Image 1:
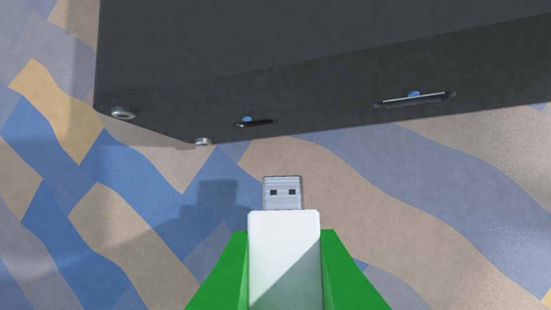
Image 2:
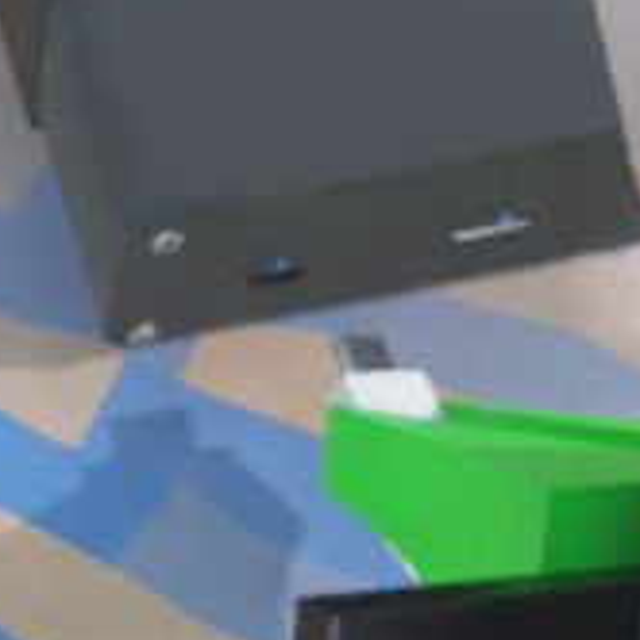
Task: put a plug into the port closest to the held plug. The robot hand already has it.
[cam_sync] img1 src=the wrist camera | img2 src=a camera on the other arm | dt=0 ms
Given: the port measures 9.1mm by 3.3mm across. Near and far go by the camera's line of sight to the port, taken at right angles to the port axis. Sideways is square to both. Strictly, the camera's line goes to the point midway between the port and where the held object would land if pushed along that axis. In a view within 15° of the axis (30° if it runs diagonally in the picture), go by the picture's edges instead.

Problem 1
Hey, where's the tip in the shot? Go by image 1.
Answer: [282, 176]
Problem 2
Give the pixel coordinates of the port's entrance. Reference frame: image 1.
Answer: [255, 123]
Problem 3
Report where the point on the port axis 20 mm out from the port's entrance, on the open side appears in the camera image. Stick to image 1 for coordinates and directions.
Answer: [257, 213]
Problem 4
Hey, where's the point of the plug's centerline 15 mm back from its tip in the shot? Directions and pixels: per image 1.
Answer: [284, 254]
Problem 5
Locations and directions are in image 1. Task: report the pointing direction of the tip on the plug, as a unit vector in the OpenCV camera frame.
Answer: [-0.02, -0.96, 0.29]
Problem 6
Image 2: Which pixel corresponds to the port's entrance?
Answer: [272, 279]
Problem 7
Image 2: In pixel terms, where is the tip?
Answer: [355, 339]
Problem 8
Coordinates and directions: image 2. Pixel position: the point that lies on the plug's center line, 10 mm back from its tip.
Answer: [381, 400]
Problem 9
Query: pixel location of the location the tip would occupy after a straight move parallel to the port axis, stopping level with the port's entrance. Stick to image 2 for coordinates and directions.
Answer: [325, 258]
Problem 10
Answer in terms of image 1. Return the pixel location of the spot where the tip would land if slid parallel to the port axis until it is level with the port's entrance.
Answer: [279, 114]
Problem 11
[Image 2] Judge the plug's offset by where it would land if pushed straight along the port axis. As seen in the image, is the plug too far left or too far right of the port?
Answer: Too far right
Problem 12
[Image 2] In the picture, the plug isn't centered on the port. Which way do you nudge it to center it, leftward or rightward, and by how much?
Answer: Leftward, 7.8 mm
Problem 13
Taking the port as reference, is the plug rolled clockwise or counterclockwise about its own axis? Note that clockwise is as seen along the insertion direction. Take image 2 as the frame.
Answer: Clockwise
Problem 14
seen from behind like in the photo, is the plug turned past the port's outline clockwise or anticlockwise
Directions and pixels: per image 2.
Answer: clockwise
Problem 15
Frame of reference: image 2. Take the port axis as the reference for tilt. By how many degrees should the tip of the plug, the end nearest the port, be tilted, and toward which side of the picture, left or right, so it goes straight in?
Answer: 3° to the right
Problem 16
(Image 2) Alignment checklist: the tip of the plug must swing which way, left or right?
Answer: right
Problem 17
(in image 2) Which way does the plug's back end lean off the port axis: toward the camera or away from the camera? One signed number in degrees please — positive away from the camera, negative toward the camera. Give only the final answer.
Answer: -5
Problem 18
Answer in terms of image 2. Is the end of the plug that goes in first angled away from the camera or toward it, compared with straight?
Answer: away
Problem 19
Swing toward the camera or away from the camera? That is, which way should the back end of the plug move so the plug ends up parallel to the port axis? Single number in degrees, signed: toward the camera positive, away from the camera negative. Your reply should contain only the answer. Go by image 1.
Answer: -5
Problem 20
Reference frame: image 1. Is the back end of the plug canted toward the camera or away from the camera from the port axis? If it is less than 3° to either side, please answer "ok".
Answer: Toward
